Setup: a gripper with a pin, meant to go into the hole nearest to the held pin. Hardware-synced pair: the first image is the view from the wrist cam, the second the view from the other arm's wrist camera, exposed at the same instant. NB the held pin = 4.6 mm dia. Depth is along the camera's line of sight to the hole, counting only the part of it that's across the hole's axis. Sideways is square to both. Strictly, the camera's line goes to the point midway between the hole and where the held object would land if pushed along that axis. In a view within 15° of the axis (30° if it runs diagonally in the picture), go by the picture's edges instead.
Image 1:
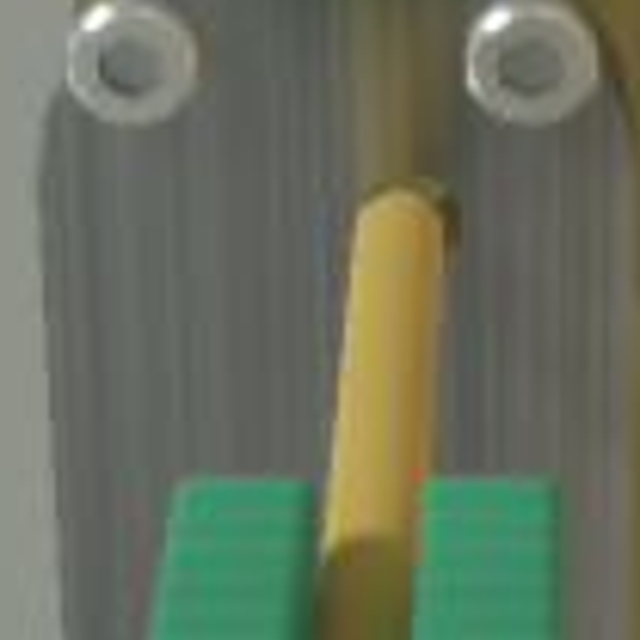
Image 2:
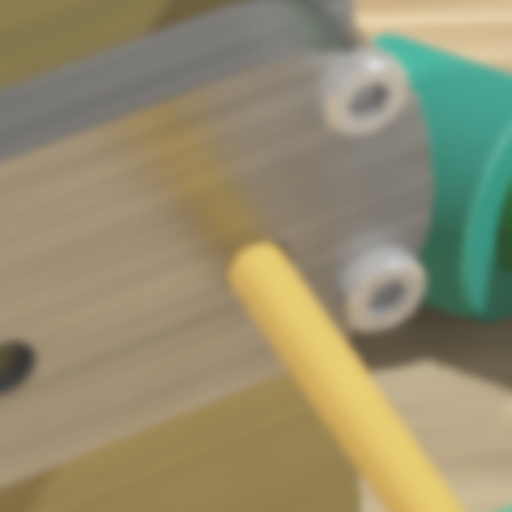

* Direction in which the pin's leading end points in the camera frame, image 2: [-0.48, -0.50, 0.72]
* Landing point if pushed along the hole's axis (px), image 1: (400, 226)
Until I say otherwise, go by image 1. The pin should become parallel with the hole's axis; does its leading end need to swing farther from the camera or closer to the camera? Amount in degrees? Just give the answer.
0°
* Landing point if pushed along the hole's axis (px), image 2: (252, 263)
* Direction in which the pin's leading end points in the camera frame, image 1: [0.00, -0.42, 0.91]
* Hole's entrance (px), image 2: (258, 268)
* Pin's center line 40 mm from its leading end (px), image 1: (370, 609)
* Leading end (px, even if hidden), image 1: (400, 227)
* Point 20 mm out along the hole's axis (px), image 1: (399, 392)
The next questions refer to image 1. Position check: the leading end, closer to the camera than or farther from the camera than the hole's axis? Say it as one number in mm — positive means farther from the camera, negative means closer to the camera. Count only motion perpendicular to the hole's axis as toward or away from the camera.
0
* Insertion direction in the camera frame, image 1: [0.00, -0.42, 0.91]
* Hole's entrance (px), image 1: (412, 219)
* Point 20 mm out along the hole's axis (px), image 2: (372, 431)
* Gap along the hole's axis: 0 mm
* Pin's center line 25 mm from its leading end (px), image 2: (398, 471)
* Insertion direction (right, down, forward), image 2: [-0.48, -0.50, 0.72]
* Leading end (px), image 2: (253, 265)
